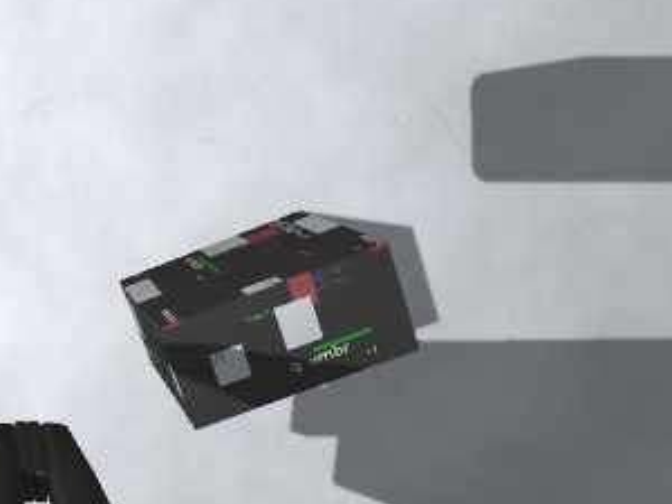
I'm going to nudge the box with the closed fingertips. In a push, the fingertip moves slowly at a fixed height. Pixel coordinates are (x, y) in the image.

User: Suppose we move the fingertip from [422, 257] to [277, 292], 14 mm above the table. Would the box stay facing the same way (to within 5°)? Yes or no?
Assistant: Yes
